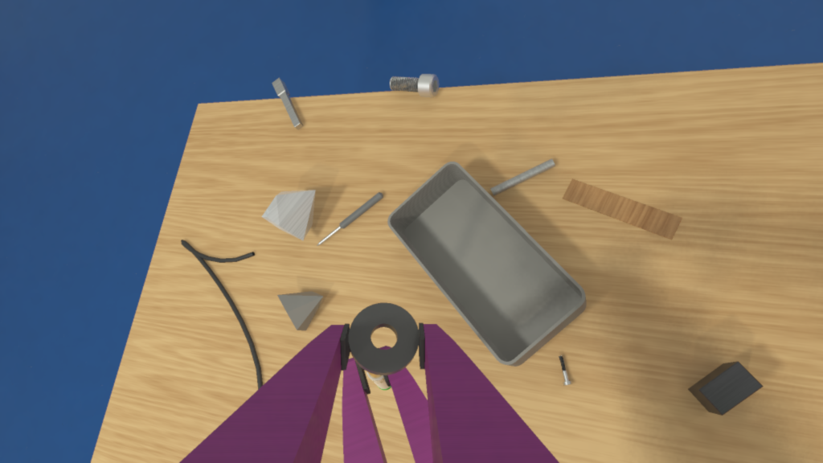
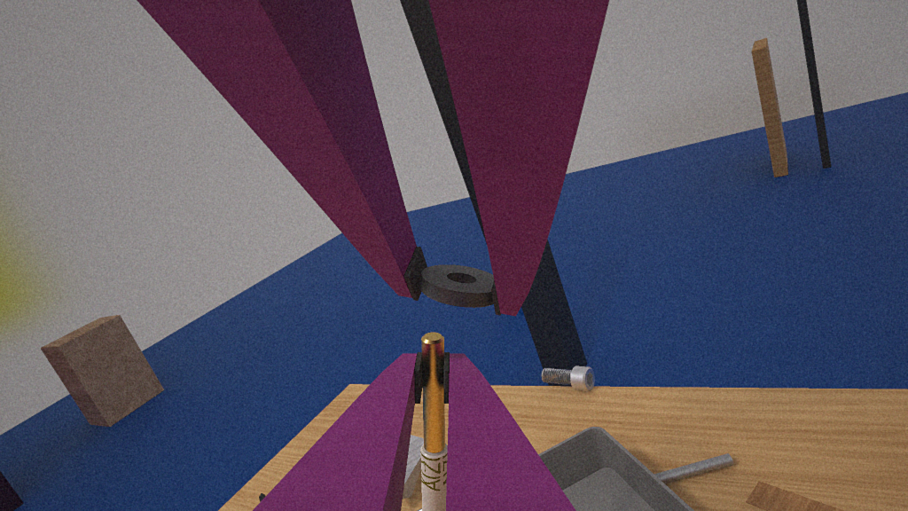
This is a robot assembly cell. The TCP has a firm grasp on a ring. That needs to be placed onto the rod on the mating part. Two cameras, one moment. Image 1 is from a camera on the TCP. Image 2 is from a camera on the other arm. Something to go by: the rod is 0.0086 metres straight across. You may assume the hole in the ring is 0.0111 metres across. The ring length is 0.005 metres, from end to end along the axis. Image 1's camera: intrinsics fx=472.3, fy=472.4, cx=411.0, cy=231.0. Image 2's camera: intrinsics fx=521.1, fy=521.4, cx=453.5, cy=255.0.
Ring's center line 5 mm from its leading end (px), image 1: [384, 336]

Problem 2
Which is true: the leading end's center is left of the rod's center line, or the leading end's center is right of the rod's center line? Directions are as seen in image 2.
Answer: Right
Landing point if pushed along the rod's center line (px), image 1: [386, 346]
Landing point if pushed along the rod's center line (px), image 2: [459, 334]
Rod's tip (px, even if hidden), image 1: [366, 357]
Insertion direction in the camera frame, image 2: [0.00, 0.95, 0.32]
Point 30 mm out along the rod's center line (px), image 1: [358, 346]
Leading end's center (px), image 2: [459, 291]
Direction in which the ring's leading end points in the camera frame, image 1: [-0.09, 0.46, 0.88]

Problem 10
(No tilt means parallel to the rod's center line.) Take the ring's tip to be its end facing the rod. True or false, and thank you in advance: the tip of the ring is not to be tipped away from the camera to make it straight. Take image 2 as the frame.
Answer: False

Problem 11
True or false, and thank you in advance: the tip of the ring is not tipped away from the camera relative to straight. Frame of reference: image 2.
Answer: True
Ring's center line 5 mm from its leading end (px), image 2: [461, 279]
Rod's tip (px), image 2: [432, 336]
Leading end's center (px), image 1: [383, 339]

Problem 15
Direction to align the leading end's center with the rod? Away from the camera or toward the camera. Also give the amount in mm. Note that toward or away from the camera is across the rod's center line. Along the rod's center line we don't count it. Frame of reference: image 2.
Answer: Toward, 1 mm

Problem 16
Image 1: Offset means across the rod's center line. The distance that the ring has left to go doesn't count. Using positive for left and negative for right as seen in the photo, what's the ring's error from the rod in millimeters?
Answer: -9 mm
